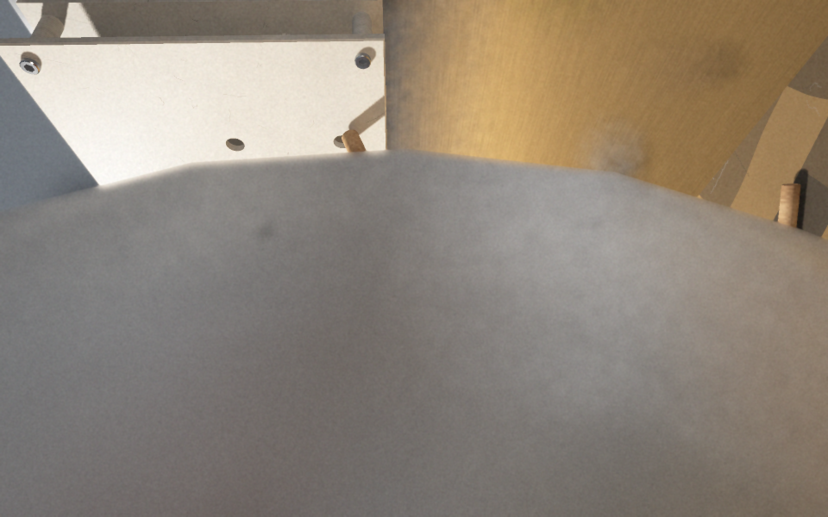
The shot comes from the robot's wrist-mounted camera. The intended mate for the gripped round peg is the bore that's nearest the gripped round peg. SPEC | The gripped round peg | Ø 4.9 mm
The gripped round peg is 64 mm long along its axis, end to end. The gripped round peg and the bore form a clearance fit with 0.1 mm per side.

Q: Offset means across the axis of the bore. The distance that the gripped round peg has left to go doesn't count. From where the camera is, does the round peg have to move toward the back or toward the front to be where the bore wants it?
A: back

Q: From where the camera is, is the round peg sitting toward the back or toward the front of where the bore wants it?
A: front

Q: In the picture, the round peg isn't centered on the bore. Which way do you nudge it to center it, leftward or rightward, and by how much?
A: Leftward, 2 mm

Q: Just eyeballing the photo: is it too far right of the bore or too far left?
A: It's too far right.

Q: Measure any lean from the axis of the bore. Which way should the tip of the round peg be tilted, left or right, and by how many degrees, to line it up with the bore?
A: Right, 18 degrees
